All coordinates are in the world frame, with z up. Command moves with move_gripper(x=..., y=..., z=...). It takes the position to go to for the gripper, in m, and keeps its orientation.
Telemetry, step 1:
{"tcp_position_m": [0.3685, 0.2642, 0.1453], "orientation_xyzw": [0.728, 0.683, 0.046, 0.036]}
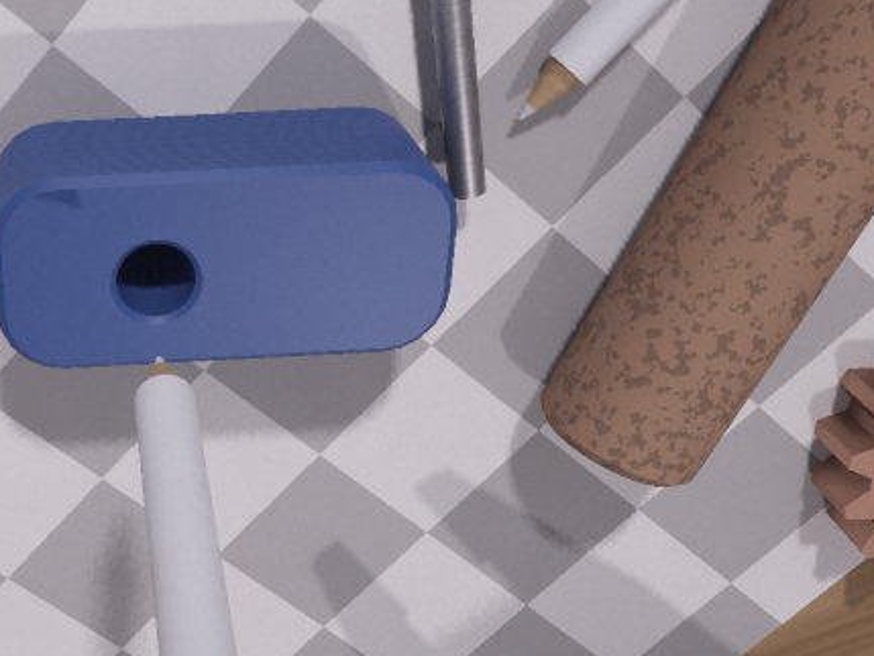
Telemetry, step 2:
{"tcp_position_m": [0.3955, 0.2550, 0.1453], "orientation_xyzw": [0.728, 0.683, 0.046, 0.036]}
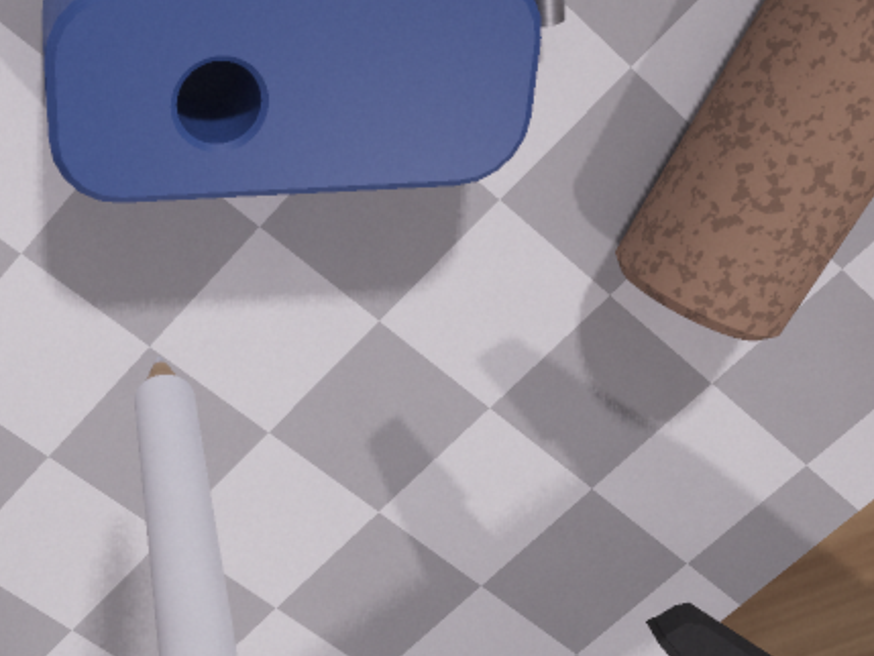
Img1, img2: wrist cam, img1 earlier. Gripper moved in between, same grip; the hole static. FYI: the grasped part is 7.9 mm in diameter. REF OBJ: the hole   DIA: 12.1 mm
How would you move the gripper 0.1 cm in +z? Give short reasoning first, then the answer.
Now at [0.3955, 0.2550, 0.1453]
Move by [0.0000, 0.0000, 0.0010]
x: 0.3955 + 0.0000 = 0.3955
y: 0.2550 + 0.0000 = 0.2550
z: 0.1453 + 0.0010 = 0.1463
Answer: move_gripper(x=0.3955, y=0.2550, z=0.1463)
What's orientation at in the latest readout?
[0.728, 0.683, 0.046, 0.036]
